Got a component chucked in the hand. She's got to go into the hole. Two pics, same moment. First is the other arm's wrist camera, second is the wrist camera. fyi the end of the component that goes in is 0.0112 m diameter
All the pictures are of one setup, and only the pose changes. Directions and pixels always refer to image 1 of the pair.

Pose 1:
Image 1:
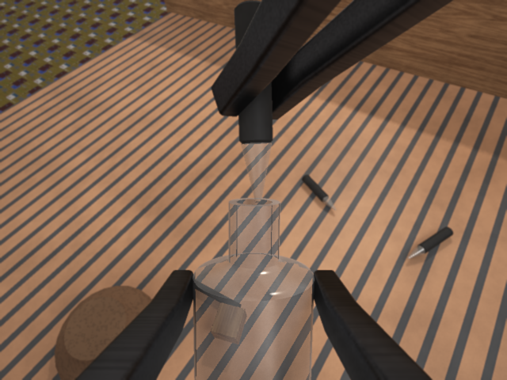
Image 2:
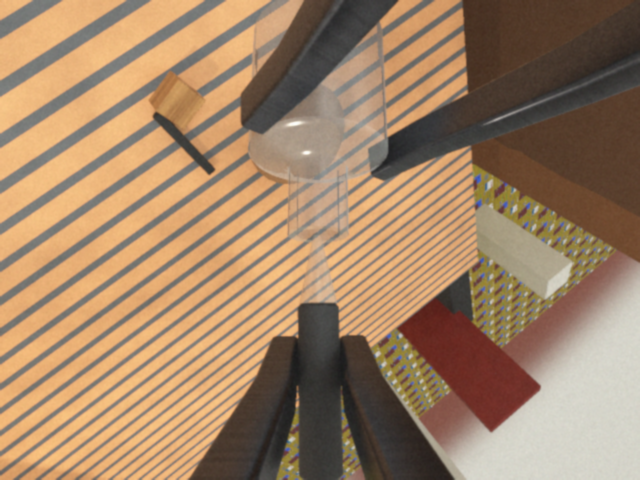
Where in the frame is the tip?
(258, 201)
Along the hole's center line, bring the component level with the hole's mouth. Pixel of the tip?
(258, 202)
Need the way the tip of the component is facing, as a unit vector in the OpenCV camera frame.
[0.04, 0.99, 0.10]

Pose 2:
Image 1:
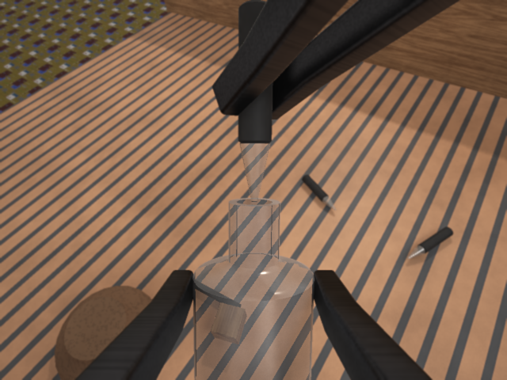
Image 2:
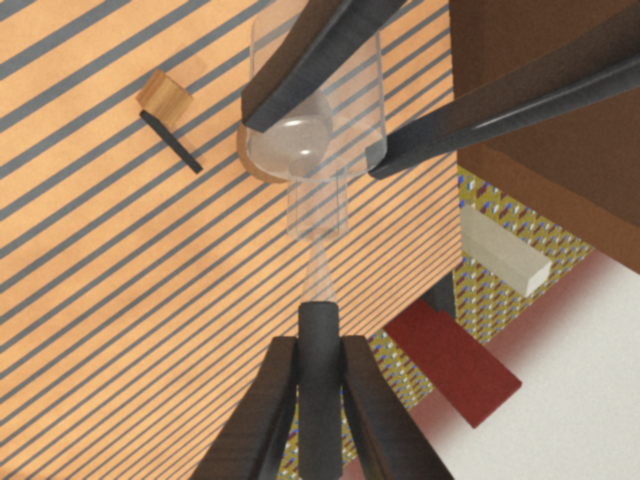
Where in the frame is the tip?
(254, 201)
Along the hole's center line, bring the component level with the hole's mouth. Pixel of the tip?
(254, 201)
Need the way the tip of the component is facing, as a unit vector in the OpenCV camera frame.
[-0.01, 0.99, 0.13]

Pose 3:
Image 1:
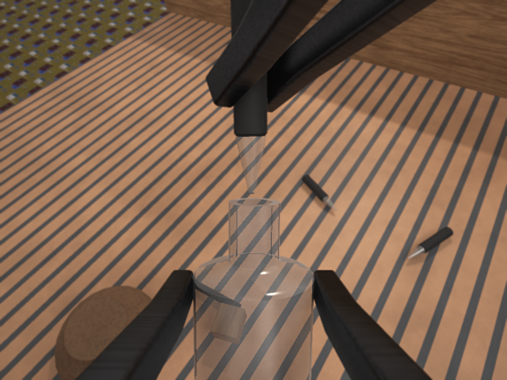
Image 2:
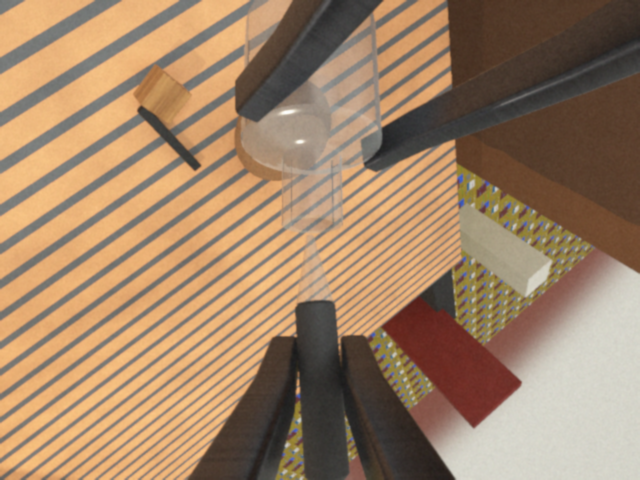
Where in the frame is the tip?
(251, 193)
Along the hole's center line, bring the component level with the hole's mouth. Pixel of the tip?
(251, 200)
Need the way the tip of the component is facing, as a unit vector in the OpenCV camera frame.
[0.02, 0.98, 0.19]
